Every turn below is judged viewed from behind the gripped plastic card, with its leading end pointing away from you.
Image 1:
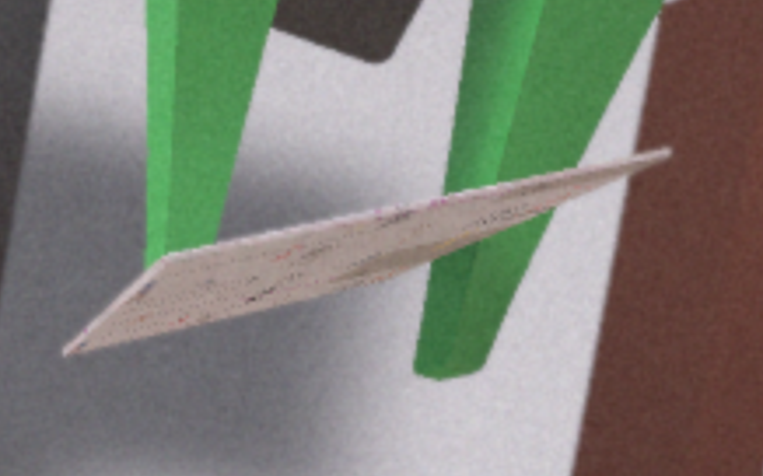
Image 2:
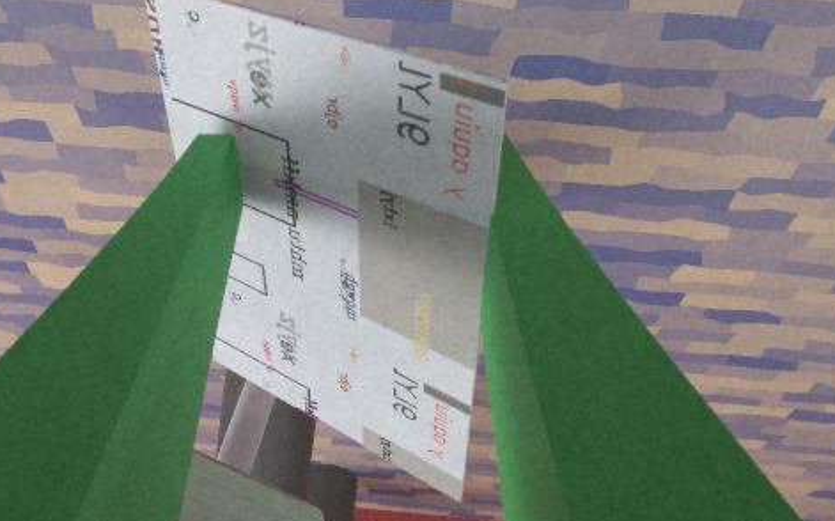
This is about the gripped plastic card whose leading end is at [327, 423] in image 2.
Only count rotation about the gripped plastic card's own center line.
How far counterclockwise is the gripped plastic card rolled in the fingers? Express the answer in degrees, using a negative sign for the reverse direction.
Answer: -28
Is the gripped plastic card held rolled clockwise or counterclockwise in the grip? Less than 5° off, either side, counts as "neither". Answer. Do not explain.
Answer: Clockwise
